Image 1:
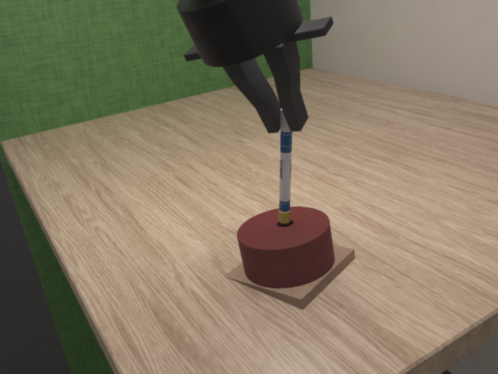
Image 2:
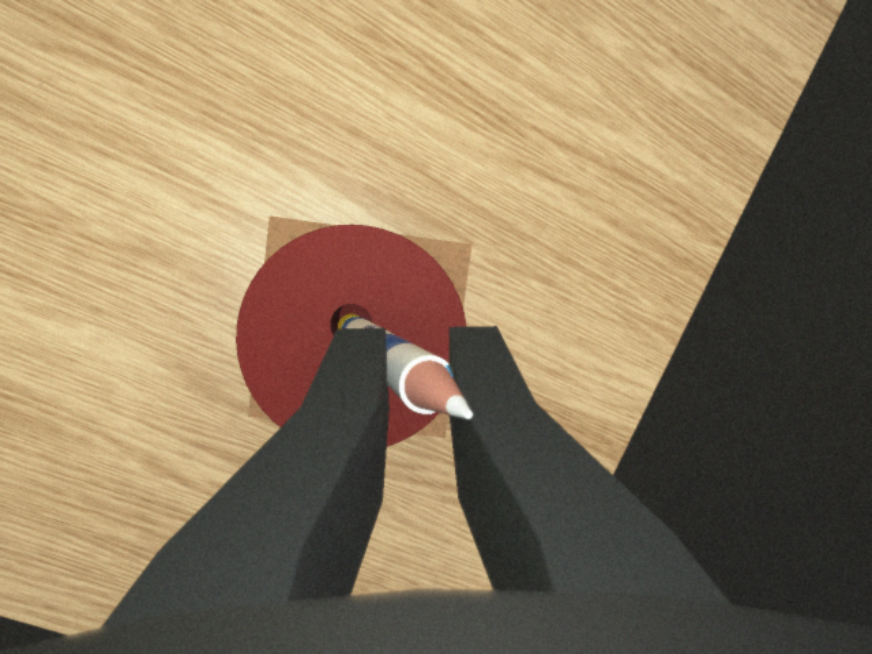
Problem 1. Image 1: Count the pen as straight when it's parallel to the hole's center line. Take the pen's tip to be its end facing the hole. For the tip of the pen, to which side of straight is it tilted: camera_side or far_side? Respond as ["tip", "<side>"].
["tip", "far_side"]

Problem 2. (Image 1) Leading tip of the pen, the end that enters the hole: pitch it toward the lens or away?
Toward the lens

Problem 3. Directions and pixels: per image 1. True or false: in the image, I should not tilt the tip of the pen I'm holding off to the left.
True

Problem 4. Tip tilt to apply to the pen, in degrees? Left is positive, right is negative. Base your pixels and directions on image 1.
-10°

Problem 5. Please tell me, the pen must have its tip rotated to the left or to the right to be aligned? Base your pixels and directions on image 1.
To the right.
